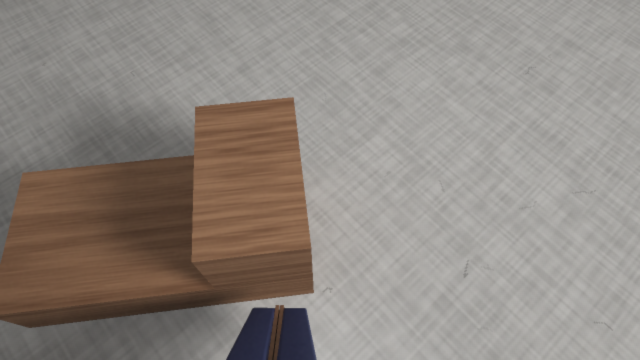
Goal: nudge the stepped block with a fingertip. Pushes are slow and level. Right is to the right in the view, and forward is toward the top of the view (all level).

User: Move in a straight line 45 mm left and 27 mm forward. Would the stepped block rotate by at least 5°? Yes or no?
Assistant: Yes
